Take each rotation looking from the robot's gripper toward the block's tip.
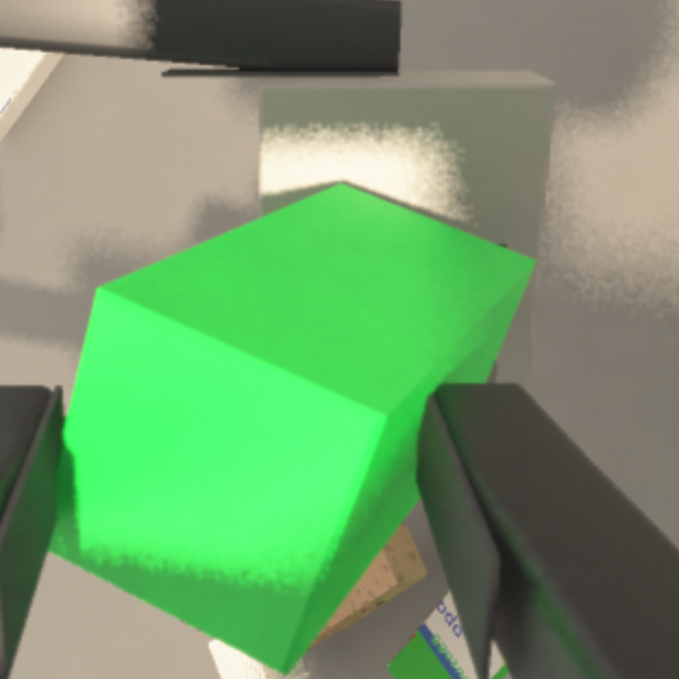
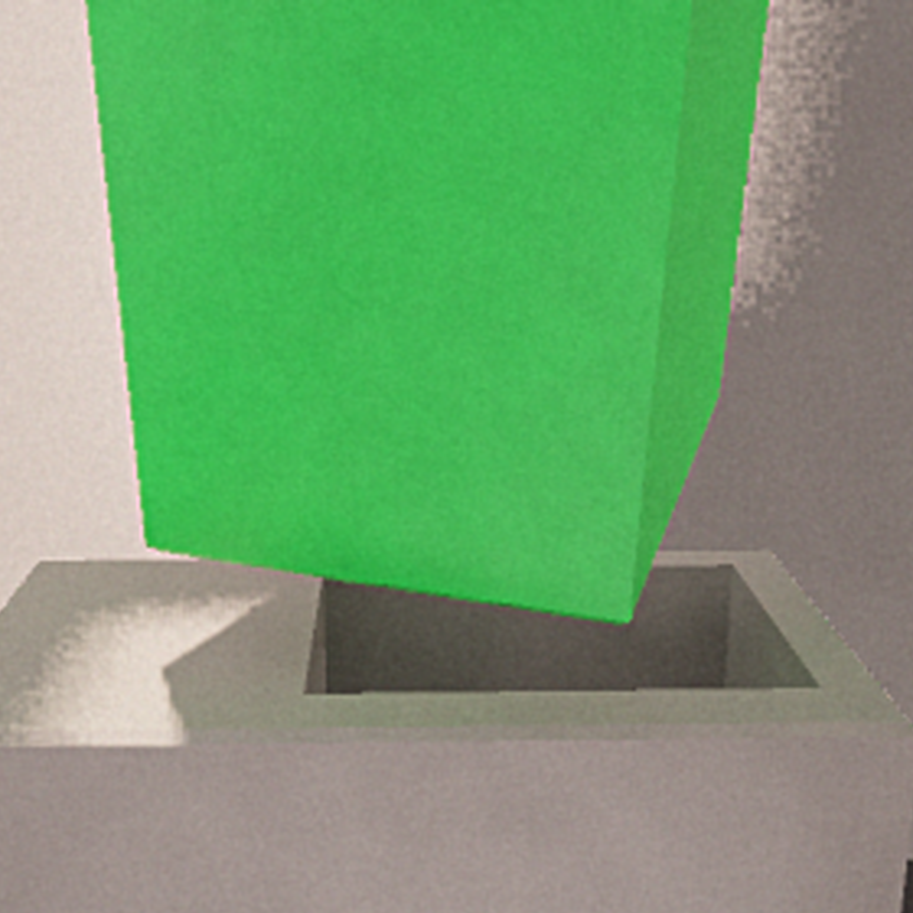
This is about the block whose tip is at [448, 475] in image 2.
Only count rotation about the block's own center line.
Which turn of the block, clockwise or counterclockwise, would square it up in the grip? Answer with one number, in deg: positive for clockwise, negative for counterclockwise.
-17
